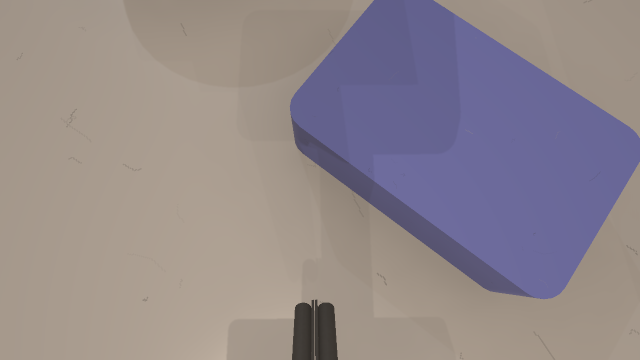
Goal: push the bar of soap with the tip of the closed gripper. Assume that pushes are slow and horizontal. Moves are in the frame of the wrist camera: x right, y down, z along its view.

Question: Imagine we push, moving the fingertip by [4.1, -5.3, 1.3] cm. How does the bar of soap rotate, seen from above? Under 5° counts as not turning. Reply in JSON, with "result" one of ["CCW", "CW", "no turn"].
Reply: {"result": "no turn"}

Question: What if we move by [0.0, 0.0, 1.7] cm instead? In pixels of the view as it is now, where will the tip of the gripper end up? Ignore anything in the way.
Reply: [315, 309]
